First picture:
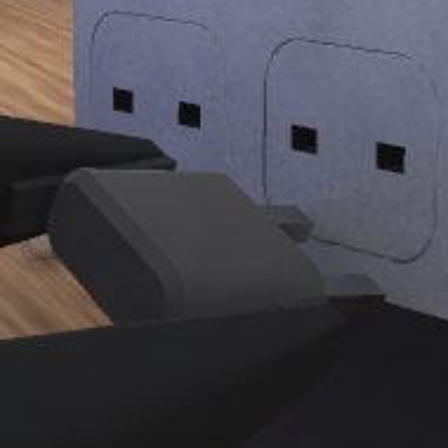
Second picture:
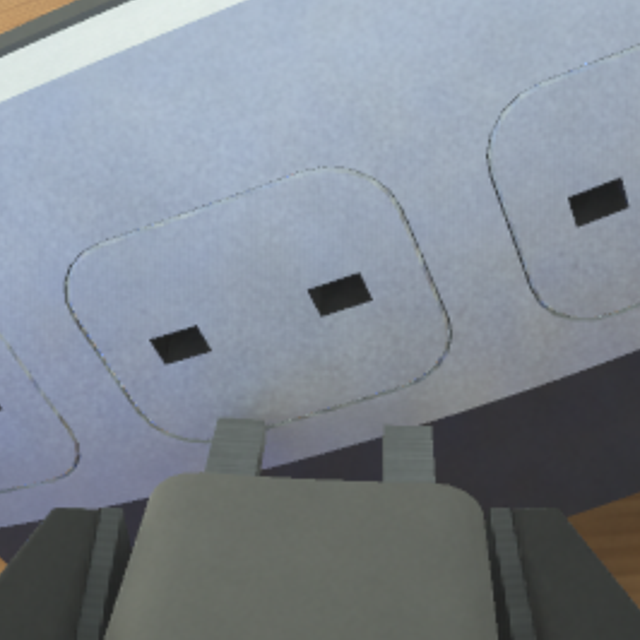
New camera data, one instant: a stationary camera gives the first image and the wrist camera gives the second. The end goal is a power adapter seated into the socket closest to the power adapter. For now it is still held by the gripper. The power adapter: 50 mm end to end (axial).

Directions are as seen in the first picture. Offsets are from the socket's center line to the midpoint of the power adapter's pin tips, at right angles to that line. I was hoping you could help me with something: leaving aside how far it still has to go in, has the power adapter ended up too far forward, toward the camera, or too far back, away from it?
back
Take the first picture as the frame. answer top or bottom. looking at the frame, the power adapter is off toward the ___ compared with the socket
bottom
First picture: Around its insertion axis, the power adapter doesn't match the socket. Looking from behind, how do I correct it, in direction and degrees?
Counter-clockwise by 22.7°
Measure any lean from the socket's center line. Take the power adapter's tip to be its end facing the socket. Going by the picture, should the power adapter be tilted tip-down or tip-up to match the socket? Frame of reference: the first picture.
tip-up
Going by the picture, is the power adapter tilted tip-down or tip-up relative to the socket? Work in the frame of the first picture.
tip-down
